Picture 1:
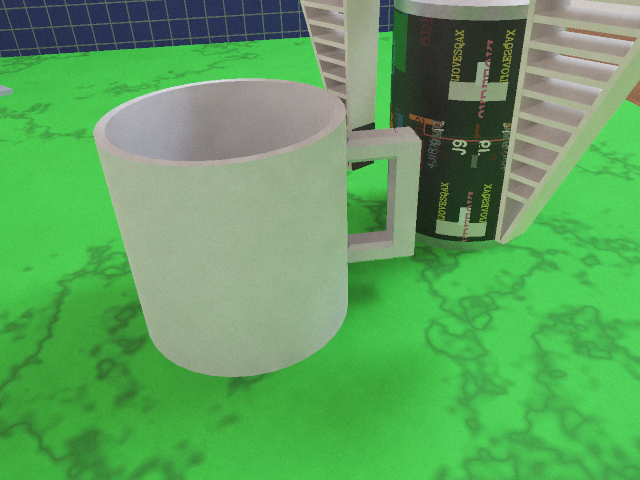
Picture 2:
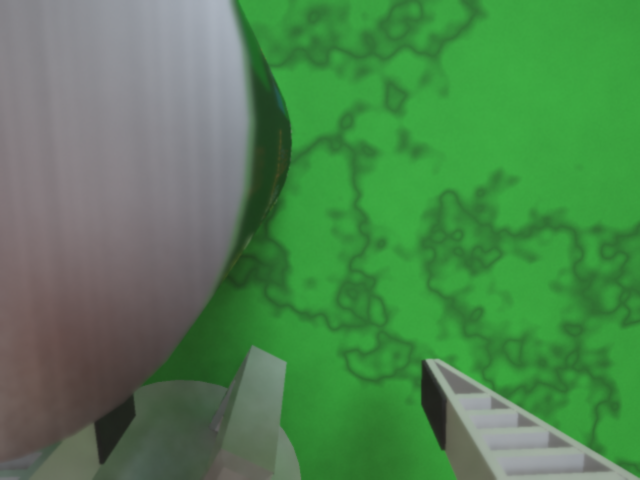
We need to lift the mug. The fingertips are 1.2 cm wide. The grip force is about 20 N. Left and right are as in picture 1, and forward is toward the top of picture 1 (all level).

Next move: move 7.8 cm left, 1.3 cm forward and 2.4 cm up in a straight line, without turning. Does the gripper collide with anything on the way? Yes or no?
Yes
